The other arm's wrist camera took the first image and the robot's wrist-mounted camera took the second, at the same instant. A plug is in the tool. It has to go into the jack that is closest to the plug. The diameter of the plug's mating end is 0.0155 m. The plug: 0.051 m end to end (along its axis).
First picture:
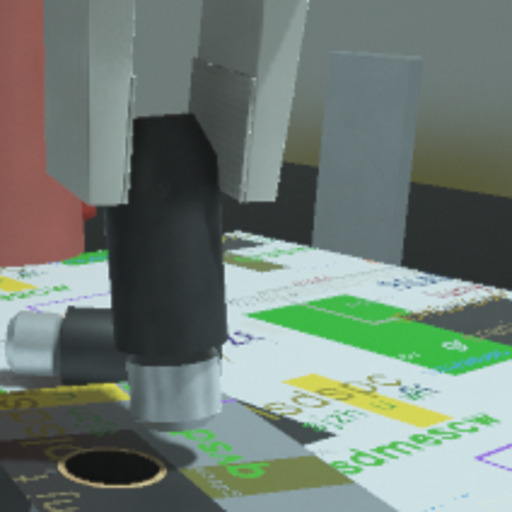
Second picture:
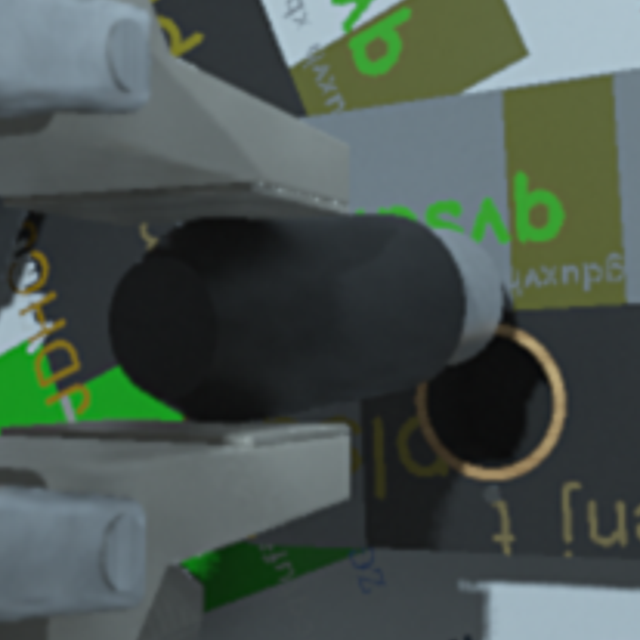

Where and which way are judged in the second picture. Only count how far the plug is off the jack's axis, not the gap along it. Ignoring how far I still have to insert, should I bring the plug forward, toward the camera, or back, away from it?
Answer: I should bring it forward.

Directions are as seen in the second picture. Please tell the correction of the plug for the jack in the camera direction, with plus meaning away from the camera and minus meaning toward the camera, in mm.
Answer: -2 mm

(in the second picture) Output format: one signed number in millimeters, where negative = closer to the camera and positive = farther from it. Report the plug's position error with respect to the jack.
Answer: 2

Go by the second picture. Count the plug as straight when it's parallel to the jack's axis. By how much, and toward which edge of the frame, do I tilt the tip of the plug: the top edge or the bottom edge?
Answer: 5° toward the bottom edge

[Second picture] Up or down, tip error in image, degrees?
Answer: Up 5°

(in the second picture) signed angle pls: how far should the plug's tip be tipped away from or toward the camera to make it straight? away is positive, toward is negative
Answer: +6°

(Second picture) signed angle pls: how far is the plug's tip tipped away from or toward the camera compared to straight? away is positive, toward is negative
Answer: -6°

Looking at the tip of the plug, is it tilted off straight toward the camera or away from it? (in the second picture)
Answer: Toward

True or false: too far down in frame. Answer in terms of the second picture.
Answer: False
